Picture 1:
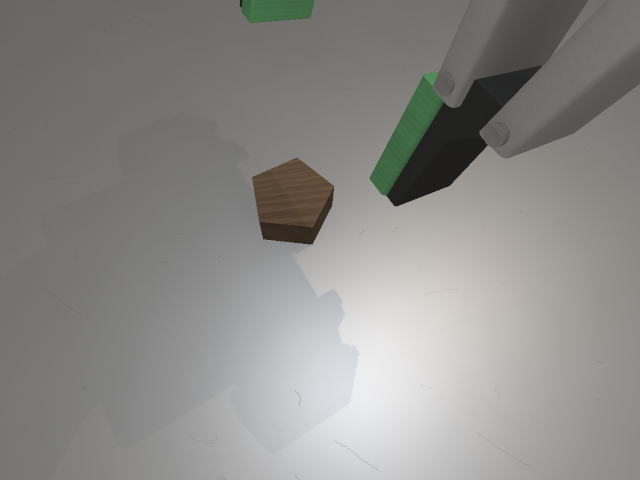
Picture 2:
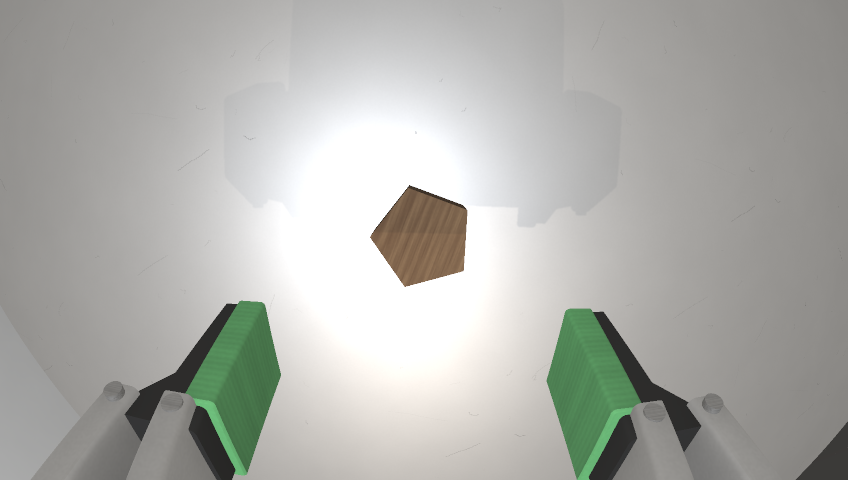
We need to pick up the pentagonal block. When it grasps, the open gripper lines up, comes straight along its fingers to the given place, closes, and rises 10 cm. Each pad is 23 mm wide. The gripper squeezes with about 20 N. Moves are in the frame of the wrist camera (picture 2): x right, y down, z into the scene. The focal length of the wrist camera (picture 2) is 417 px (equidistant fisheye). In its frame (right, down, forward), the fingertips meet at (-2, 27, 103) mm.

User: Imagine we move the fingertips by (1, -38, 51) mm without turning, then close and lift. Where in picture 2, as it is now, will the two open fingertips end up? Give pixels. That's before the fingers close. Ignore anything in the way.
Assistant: (321, 209) and (517, 214)

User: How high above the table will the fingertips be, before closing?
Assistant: 14 mm

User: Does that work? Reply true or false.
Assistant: true

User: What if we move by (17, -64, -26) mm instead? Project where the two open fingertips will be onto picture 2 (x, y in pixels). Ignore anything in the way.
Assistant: (313, 57) and (655, 81)

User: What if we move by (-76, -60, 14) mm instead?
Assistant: (104, 147) and (286, 135)

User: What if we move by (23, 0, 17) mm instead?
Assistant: (368, 330) and (607, 328)

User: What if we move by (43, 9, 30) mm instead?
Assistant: (435, 350) and (639, 343)

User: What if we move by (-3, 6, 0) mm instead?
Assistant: (265, 363) and (543, 370)

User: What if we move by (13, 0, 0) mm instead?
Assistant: (321, 343) and (599, 344)

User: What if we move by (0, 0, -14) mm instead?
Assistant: (253, 355) and (572, 362)
